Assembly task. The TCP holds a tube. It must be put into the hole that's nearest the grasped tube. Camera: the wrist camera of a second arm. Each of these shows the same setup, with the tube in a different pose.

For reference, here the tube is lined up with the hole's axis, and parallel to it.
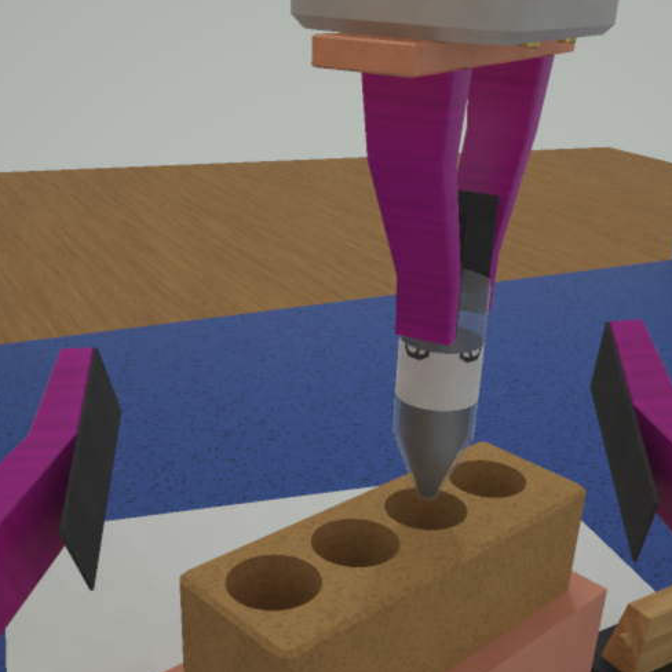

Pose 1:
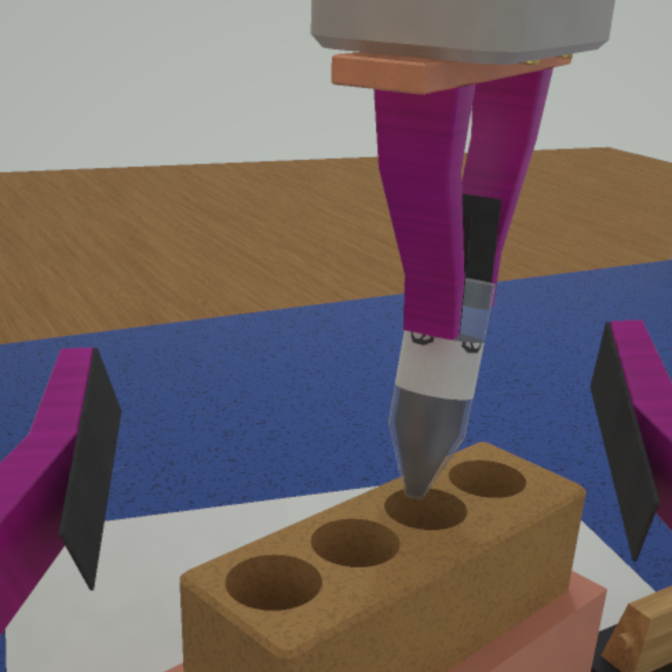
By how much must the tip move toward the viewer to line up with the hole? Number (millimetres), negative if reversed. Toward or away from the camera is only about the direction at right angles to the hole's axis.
+3.9
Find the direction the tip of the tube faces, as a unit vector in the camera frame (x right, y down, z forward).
[-0.17, 0.96, 0.23]
